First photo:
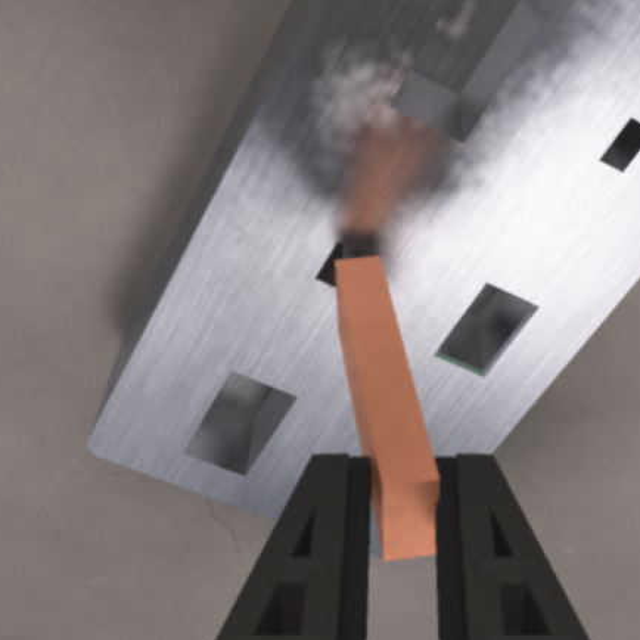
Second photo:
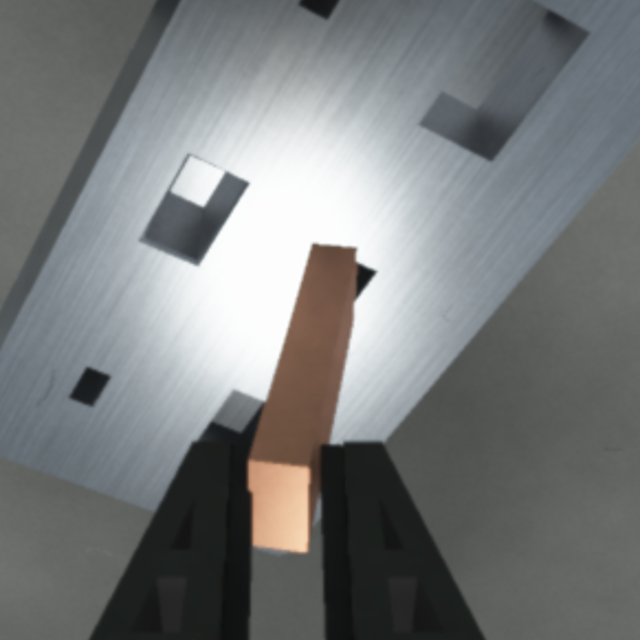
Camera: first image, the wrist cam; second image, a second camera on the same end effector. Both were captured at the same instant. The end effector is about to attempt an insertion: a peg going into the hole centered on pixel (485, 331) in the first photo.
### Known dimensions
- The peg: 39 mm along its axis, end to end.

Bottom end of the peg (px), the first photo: (358, 294)
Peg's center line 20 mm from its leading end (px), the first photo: (382, 397)
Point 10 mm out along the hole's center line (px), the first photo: (490, 378)
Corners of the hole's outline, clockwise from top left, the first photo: (488, 286), (534, 307), (483, 373), (437, 354)
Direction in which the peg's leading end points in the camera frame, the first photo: [-0.17, -0.62, 0.76]
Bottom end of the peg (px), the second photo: (333, 283)
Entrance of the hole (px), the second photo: (193, 212)
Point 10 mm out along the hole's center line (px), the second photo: (188, 259)
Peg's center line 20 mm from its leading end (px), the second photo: (308, 384)
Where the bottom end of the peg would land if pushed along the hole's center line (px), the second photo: (332, 268)
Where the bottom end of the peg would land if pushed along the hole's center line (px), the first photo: (359, 280)

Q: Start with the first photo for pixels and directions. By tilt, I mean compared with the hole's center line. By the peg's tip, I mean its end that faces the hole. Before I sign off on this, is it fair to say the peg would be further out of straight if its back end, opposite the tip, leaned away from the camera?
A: Yes

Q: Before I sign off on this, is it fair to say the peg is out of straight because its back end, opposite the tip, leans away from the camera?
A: Yes

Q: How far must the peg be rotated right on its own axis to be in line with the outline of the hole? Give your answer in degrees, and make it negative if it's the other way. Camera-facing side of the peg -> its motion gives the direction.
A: 29

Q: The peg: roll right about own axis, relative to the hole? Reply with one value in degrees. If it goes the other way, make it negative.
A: -29

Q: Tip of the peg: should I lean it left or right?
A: Right.

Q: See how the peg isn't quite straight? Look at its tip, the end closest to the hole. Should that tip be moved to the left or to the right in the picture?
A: Right

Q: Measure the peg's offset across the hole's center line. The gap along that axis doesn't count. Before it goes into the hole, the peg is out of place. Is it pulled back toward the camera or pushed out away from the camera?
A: Pulled back

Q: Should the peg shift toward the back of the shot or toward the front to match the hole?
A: Toward the back

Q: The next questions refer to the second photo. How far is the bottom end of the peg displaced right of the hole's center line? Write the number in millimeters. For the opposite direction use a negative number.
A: 17.6

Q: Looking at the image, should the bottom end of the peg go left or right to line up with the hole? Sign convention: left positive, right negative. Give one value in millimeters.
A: 17.6
